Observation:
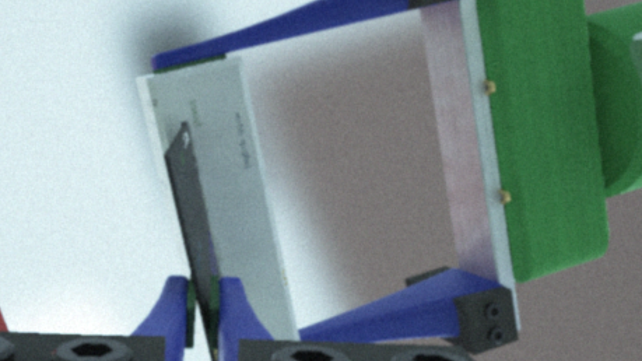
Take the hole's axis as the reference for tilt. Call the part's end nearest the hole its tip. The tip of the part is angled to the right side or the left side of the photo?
It is angled to the right side.
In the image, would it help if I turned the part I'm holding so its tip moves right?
No
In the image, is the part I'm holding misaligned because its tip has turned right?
Yes
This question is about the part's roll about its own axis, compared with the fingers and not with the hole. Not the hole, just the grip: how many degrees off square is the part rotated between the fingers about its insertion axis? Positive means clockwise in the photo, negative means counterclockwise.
-14°
